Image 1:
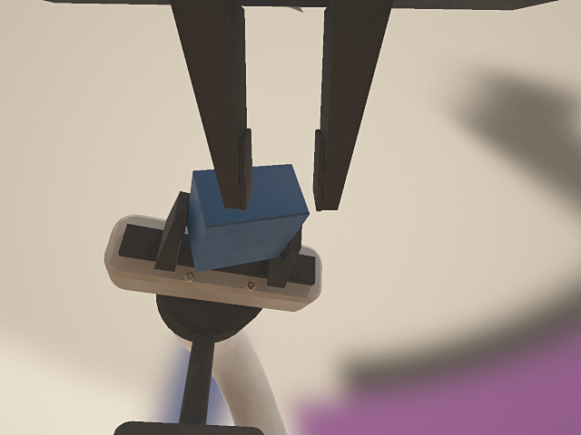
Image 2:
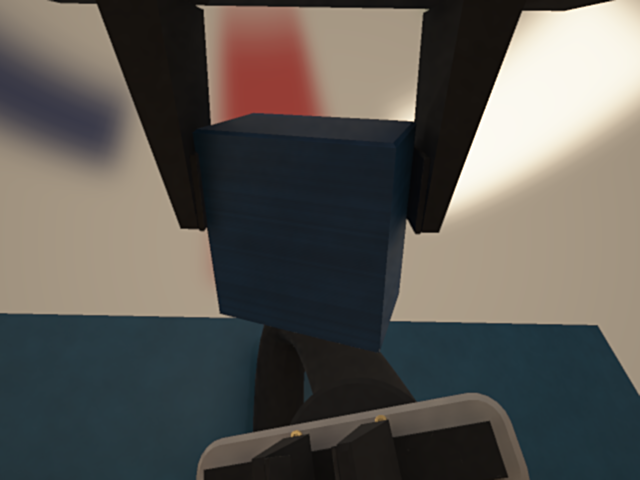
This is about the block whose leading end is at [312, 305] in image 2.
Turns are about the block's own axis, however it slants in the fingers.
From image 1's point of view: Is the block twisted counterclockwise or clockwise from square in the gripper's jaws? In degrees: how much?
20 deg counterclockwise

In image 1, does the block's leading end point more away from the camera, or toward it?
toward

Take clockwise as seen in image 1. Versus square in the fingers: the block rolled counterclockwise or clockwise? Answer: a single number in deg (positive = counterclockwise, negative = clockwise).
20

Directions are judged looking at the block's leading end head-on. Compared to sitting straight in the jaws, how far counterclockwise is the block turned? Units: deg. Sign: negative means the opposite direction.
20
